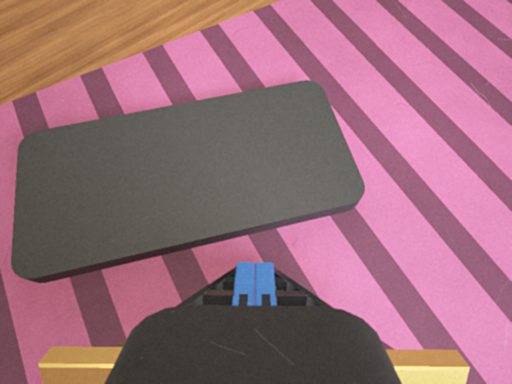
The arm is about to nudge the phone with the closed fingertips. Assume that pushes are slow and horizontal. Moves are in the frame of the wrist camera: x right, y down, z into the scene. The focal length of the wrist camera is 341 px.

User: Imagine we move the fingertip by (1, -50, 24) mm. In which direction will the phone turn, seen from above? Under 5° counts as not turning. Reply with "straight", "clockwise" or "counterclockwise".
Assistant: counterclockwise

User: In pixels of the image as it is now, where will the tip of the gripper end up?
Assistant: (258, 147)

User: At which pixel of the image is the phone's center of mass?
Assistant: (188, 170)

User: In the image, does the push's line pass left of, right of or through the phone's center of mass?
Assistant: Right of it
